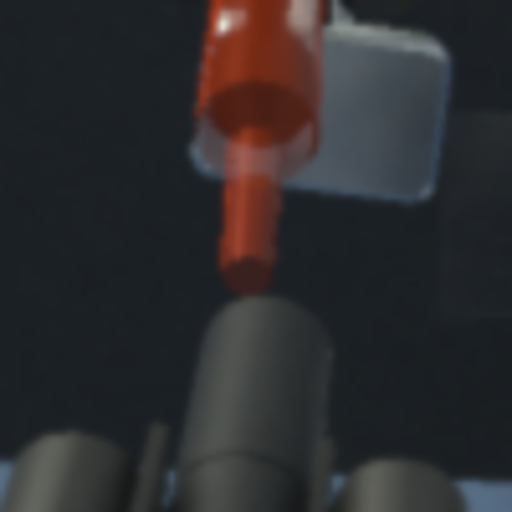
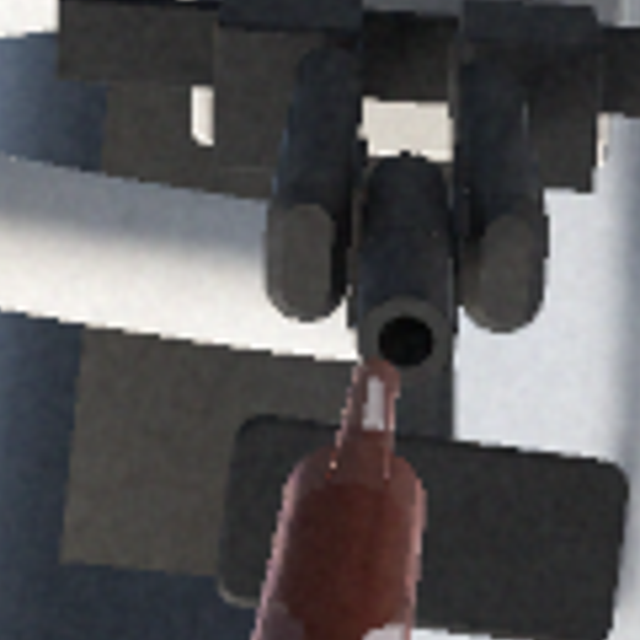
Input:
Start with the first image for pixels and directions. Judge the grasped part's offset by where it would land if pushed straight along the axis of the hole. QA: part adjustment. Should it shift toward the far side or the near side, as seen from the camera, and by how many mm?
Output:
Near side, 1.3 mm
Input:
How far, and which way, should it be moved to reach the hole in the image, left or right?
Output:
2.7 mm right
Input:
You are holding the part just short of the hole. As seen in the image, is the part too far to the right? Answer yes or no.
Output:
No
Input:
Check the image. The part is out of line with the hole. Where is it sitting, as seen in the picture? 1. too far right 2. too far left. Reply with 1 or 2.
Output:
2
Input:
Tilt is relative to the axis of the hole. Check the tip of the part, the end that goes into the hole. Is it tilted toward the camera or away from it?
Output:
Away from it
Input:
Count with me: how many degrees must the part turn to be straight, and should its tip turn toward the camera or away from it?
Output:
4.6 degrees, toward the camera.
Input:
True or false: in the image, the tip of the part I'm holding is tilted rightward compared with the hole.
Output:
True
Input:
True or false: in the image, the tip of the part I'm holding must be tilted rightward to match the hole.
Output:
False
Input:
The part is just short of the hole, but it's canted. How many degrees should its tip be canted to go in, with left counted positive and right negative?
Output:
+3.7°
